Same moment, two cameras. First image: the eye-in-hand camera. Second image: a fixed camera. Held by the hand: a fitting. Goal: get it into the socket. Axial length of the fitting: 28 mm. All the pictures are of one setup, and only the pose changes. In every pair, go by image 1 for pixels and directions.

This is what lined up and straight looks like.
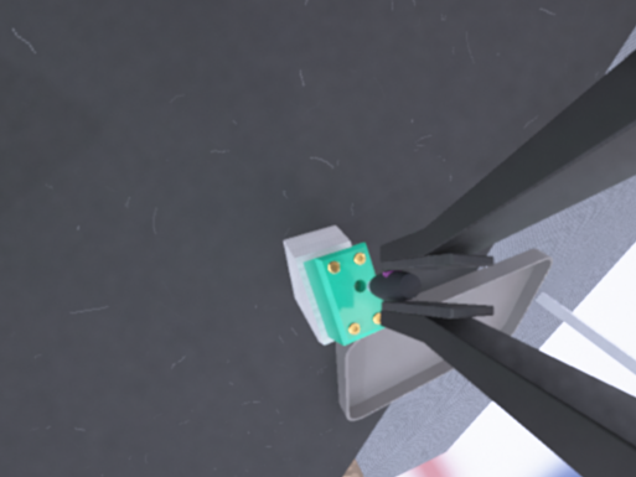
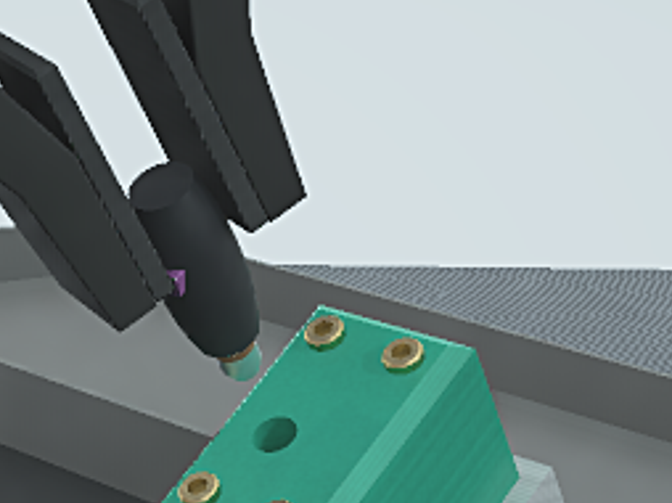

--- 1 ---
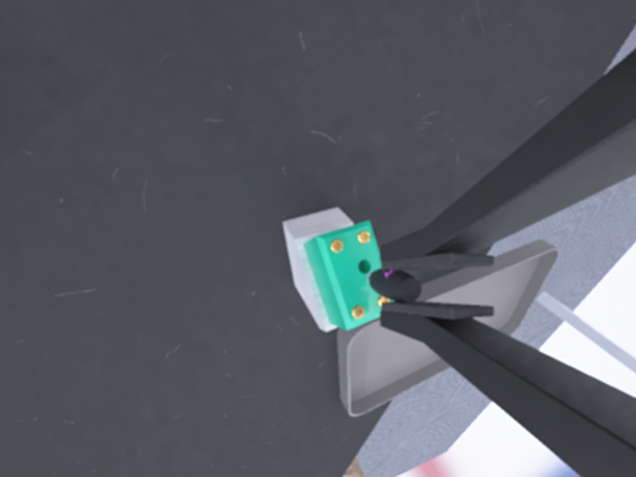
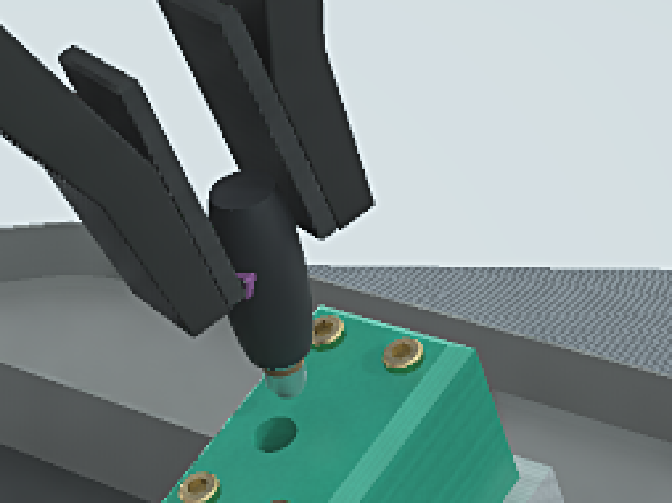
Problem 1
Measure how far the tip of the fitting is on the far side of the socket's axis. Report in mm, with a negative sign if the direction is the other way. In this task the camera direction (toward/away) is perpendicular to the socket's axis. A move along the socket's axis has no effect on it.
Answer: 1
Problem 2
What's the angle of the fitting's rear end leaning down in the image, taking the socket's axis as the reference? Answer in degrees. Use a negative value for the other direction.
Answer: 9
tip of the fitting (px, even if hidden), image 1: (370, 277)
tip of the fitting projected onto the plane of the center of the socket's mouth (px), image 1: (367, 277)
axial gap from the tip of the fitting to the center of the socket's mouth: 3 mm
